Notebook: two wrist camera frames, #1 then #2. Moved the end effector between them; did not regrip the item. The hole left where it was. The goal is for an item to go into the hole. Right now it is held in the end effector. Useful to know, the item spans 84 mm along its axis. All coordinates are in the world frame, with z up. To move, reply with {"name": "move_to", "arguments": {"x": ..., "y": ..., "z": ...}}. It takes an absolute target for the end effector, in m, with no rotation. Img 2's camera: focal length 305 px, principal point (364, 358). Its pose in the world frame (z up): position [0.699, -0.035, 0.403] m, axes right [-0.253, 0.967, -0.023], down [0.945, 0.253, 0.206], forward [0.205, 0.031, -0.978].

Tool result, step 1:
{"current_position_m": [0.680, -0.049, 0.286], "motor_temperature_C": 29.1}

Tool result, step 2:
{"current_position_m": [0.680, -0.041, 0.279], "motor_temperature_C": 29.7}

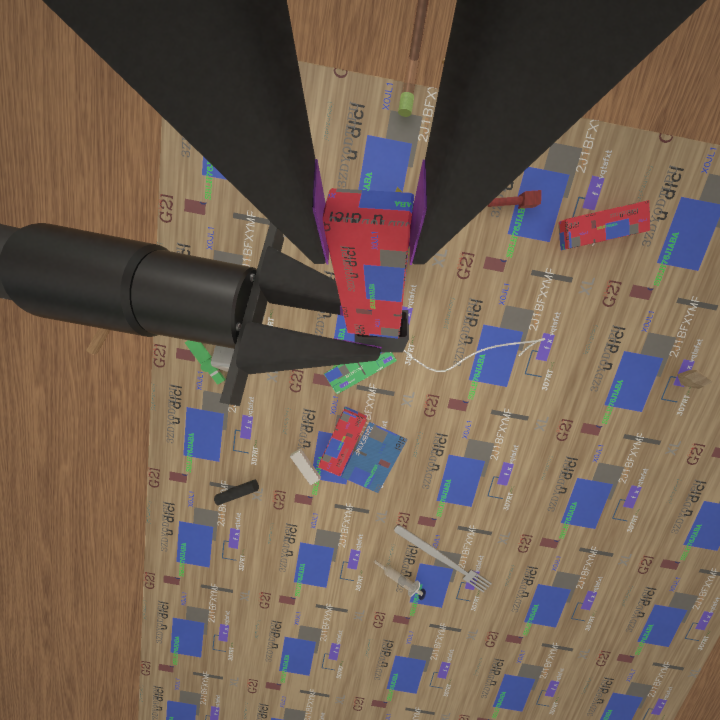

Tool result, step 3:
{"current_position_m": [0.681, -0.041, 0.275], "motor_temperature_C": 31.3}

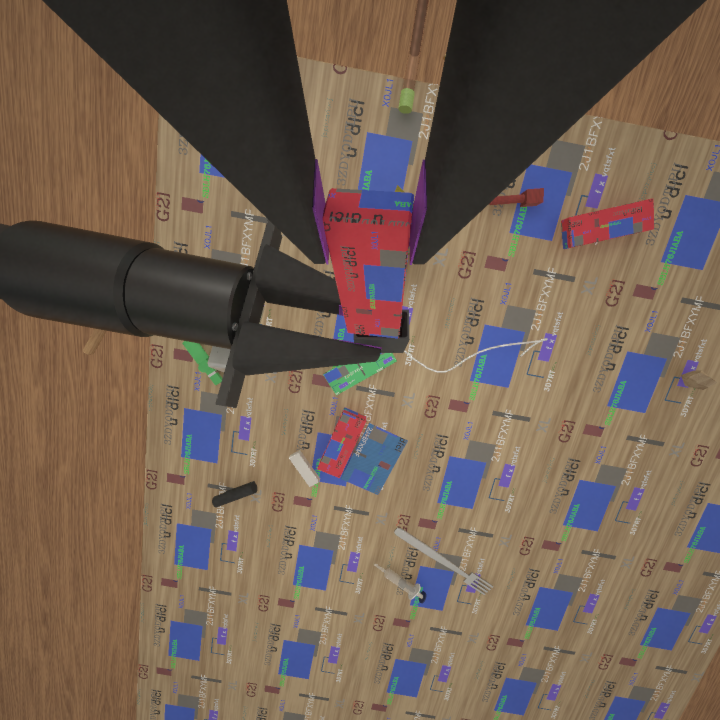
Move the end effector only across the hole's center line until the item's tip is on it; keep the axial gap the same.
{"name": "move_to", "arguments": {"x": 0.677, "y": -0.037, "z": 0.274}}

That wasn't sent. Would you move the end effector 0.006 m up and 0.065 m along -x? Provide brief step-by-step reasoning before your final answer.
Now at [0.681, -0.041, 0.275]
Move by [-0.065, 0.000, 0.006]
x: 0.681 - 0.065 = 0.616
y: -0.041 + 0.000 = -0.041
z: 0.275 + 0.006 = 0.281
Answer: {"name": "move_to", "arguments": {"x": 0.616, "y": -0.041, "z": 0.281}}

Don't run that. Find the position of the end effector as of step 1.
[0.680, -0.049, 0.286]
